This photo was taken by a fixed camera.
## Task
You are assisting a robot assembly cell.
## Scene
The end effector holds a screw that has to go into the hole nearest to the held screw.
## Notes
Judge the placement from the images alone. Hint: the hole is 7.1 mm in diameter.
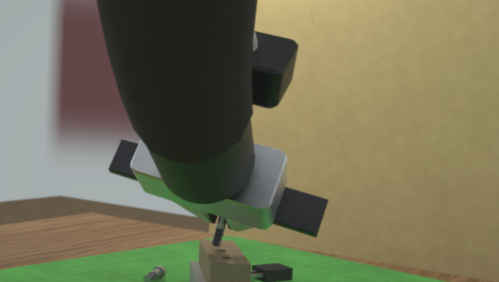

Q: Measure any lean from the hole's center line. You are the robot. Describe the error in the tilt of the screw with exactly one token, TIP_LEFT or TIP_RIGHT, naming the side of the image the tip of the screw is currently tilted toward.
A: TIP_LEFT

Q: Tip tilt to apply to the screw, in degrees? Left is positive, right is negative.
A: -12°

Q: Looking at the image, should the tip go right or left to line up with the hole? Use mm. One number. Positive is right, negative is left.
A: 3

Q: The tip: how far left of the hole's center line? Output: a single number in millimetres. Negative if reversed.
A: 3

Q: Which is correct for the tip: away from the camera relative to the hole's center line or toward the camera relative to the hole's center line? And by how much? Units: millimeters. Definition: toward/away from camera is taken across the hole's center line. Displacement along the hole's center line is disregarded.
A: Unclear from this view: probably between 4 mm toward and 9 mm away. A closer look or another angle would help.
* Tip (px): (215, 245)
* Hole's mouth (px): (220, 250)
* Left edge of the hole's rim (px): (215, 250)
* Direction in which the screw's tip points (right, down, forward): [-0.25, 0.96, 0.14]
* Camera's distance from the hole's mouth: 42.0 cm
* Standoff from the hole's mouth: 3 mm
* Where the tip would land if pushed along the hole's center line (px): (215, 249)
